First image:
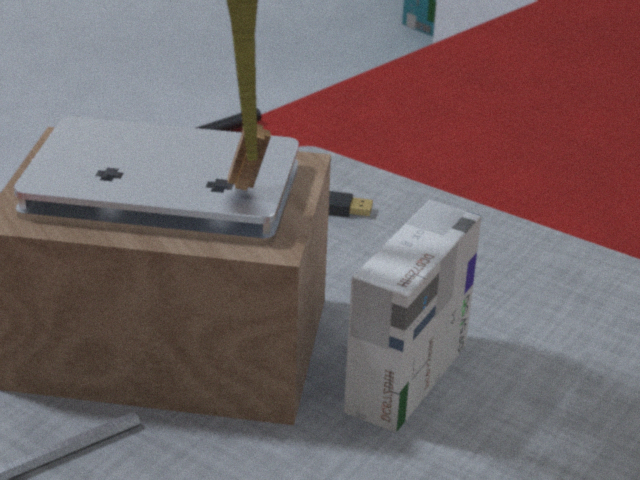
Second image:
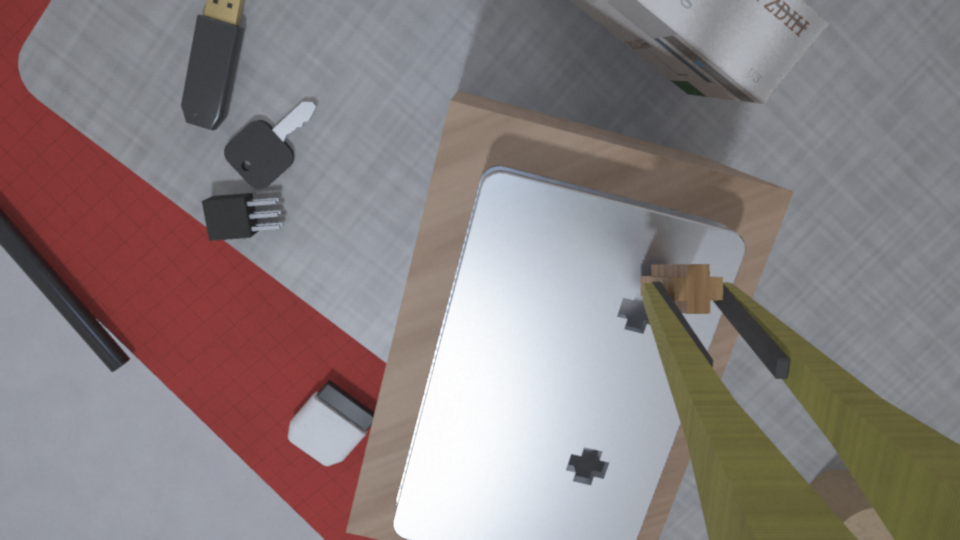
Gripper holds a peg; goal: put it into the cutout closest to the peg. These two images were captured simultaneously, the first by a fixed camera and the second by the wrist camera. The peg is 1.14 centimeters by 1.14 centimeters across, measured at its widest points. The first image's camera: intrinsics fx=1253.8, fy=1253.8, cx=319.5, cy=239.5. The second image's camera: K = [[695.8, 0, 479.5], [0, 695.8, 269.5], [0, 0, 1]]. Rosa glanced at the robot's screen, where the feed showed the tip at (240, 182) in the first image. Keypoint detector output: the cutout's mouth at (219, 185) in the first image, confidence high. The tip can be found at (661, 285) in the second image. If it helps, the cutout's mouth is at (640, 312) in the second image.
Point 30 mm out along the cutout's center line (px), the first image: (218, 124)
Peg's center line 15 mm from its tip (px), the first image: (249, 153)
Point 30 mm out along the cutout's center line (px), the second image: (669, 355)
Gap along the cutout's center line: 3.7 mm
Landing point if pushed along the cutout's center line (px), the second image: (657, 281)
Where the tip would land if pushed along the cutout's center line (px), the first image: (240, 189)

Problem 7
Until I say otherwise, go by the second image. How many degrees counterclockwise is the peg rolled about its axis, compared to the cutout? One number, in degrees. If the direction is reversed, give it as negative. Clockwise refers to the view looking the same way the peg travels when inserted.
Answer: 15

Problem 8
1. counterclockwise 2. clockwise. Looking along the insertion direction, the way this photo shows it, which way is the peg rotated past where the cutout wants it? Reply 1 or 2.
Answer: 1

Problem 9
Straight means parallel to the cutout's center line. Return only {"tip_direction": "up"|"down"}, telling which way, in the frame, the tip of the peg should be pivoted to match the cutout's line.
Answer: {"tip_direction": "up"}

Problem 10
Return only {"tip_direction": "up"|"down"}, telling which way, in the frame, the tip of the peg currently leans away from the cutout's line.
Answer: {"tip_direction": "down"}

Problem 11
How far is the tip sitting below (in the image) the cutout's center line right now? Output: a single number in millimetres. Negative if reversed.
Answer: -8.8

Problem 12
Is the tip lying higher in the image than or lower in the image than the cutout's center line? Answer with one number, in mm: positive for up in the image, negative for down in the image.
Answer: 8.8

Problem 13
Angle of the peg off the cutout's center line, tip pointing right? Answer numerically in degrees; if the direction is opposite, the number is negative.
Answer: -3

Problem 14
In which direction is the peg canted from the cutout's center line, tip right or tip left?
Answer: Left

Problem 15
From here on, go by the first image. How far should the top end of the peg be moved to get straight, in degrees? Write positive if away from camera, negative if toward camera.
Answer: +2°

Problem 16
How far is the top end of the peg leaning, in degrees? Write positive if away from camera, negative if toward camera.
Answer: -2°

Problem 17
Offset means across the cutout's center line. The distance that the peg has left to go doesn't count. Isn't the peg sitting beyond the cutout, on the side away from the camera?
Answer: No
